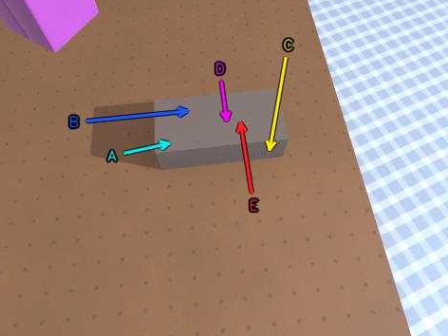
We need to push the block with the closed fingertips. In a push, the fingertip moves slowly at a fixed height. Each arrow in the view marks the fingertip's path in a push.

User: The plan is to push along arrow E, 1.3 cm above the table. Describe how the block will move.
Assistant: It slides, and turns counterclockwise by about 40° (seen from above).

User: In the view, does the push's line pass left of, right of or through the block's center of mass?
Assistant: Right of it

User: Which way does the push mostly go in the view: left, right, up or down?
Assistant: up
